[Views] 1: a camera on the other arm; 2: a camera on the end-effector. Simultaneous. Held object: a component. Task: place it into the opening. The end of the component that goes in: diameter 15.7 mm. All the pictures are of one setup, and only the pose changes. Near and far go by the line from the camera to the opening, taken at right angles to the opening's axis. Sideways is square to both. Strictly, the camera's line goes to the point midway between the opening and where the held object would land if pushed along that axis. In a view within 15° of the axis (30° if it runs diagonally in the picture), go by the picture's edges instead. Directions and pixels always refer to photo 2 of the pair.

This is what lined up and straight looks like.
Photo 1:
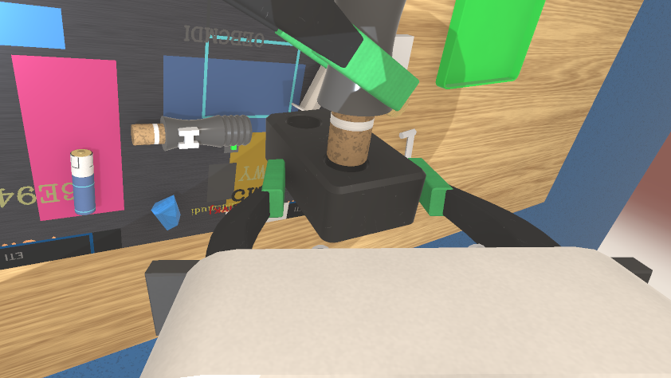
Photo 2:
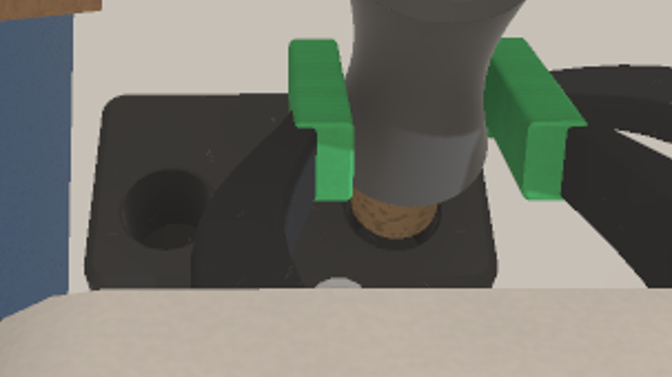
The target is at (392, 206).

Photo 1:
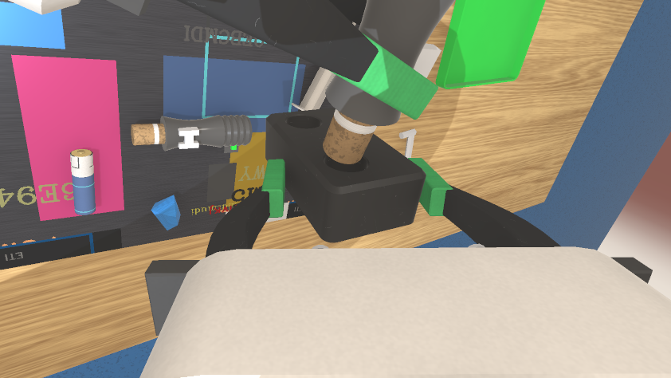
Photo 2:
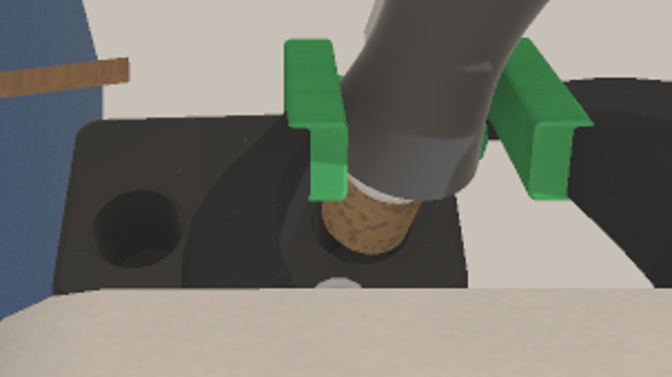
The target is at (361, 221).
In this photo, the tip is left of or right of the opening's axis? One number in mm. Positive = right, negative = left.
0.3
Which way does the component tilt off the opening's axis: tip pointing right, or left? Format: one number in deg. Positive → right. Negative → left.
-14
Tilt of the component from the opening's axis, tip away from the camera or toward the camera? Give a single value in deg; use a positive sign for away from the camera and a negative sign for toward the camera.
-7
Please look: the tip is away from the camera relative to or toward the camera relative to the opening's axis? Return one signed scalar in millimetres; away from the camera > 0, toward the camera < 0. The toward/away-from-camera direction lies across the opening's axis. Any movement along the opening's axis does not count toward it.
-2.5
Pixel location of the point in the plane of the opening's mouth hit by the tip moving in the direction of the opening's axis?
(362, 233)
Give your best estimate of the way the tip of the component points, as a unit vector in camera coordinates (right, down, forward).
[-0.20, 0.73, 0.66]

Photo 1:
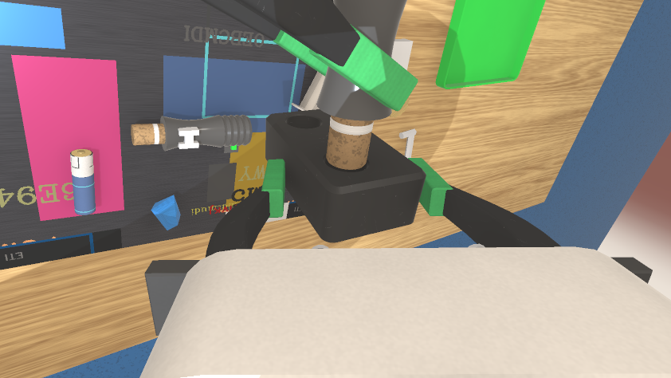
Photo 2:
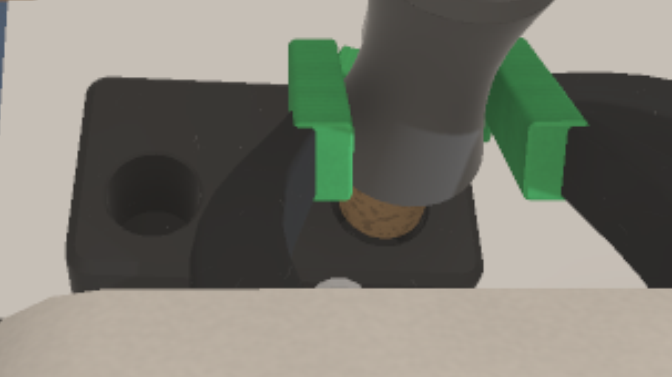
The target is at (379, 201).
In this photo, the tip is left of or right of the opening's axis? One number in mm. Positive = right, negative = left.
0.0
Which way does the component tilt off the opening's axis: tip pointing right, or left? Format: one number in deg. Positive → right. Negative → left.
0
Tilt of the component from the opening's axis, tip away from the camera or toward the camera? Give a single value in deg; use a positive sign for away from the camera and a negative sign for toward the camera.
0
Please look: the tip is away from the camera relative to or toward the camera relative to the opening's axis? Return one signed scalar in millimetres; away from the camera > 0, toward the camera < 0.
0.0
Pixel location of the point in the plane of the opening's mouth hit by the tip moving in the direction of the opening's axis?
(380, 202)
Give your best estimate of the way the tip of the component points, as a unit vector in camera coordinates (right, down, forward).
[-0.06, 0.61, 0.79]

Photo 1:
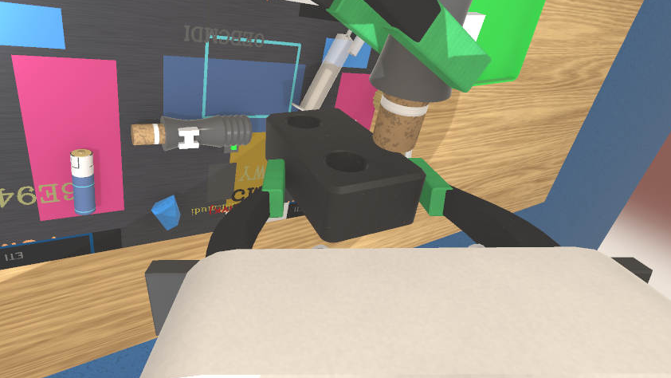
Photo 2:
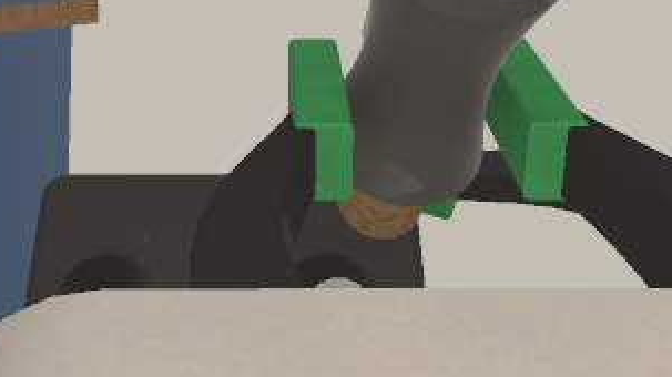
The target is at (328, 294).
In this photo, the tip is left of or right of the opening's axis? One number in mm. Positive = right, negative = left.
6.9
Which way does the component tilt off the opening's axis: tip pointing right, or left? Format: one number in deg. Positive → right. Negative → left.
-6
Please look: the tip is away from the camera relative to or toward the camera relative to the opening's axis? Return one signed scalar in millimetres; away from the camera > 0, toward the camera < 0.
14.5
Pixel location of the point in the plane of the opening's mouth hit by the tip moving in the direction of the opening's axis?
(373, 230)
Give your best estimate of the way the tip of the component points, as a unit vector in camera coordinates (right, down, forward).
[-0.08, 0.61, 0.79]
